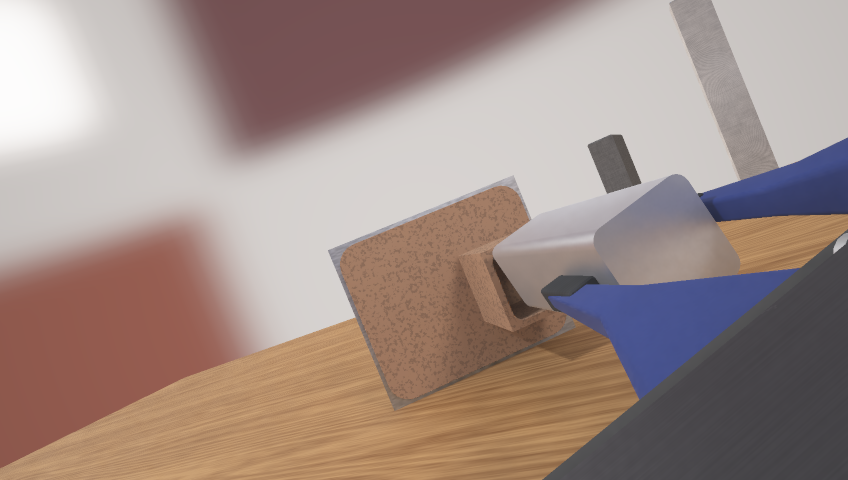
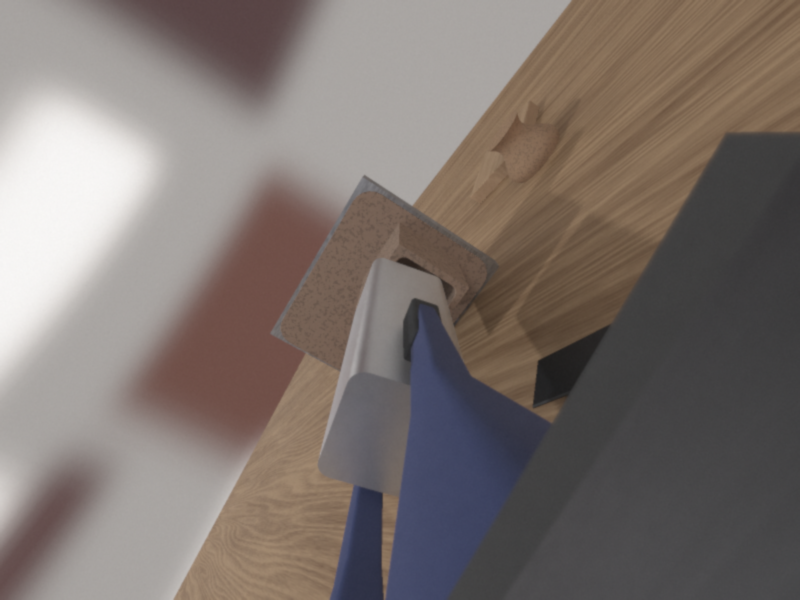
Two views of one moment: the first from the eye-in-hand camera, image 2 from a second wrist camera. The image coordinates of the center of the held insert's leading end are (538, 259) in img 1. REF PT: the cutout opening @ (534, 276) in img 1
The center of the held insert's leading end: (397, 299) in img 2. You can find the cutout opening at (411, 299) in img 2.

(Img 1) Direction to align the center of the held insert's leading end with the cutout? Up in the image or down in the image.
Down
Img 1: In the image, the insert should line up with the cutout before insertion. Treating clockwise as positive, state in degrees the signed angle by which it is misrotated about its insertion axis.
-13°
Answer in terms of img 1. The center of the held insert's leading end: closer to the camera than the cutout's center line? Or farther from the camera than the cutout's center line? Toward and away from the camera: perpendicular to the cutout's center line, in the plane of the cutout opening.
Closer
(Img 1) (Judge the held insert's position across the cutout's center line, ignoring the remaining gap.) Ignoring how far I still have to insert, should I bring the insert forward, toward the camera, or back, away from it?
I should bring it back.
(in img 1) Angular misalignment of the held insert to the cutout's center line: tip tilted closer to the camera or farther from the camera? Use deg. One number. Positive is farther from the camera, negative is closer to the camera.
0
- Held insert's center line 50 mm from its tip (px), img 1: (597, 256)
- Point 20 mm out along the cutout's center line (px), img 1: (553, 276)
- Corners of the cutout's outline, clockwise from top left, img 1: (490, 257), (552, 230), (578, 294), (517, 322)
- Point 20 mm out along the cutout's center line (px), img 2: (412, 318)
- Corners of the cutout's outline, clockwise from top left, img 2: (401, 254), (458, 290), (420, 341), (365, 309)
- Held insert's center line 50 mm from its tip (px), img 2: (397, 360)
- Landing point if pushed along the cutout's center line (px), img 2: (398, 290)
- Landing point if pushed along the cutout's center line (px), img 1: (528, 260)
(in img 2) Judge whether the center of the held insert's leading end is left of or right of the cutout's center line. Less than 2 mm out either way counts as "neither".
Left
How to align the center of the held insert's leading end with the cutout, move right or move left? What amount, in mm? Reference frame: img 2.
Right, 5.7 mm
